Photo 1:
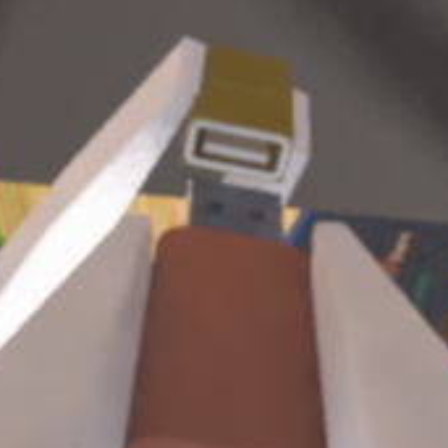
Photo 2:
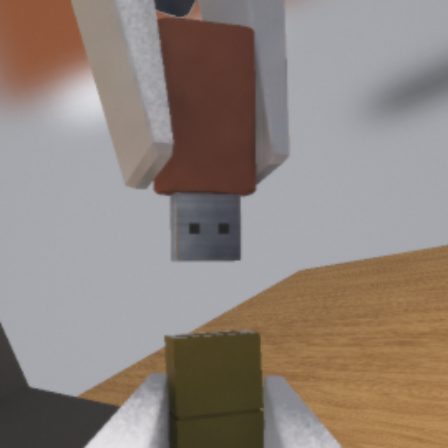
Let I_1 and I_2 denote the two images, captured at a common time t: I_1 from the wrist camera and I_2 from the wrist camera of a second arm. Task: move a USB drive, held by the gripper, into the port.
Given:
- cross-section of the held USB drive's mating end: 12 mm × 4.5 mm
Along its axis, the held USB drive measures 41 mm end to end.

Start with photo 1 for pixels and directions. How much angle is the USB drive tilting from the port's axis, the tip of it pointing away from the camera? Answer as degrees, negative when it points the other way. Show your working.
If it were straight, the USB drive would be seen about 32° from end-on
It's seen about 36° from end-on
Its rear end leans 36 - 32 = 4° away from the camera, so its tip points towards the camera
Answer: -4
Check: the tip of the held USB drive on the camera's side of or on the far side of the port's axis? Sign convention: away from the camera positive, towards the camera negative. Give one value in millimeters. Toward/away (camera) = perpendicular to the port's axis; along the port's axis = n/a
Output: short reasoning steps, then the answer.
Photo 1: tip at [233, 197], port at [237, 150]
Photo 2: tip at [206, 261], port at [211, 334]
Let g be the gap along the axis, d the offset away from photo 1's camera, and s the offset to the right in photo 1
s ≈ -0.3 mm
In photo 1 it looks 6.1 mm out along the axis: 0.48 g + 0.88 d = 6.1
In photo 2 it looks 13.0 mm out along the axis: 1.0 g - 0.07 d + 0.03 s = 13.0
Solving: g = 13.0 mm, d = -0.2 mm
Answer: -0.2
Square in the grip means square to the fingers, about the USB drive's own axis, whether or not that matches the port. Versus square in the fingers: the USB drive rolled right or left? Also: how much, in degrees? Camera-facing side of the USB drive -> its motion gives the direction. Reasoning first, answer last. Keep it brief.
Across its tip, its midline runs from [188, 189] to [278, 206]
Square in the fingers, that would run from [187, 196] to [279, 199]
So it's rolled about 10° right
Answer: Right, 10°
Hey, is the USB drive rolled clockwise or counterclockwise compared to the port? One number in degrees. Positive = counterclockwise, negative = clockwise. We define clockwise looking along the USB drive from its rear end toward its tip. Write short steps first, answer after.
Across its tip, its midline runs from [188, 189] to [278, 206]
Matched to the port, that would run from [188, 189] to [278, 206]
So it's rolled about 0°
Answer: 0
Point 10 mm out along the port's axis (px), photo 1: [236, 186]
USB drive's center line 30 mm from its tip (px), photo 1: [228, 383]
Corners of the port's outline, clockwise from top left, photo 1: [197, 125], [284, 143], [275, 174], [190, 157]
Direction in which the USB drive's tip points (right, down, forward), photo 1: [0.07, -0.44, 0.90]
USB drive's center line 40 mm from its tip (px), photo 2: [203, 34]
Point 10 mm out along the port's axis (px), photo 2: [208, 277]
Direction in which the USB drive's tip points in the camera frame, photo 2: [0.01, 1.00, 0.03]
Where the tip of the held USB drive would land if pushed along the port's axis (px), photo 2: [209, 334]
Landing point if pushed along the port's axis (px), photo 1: [234, 149]
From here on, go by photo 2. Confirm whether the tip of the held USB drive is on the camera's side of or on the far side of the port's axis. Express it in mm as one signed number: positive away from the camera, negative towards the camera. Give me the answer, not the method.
-0.1
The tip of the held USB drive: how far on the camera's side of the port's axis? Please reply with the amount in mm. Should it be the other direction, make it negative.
0.1
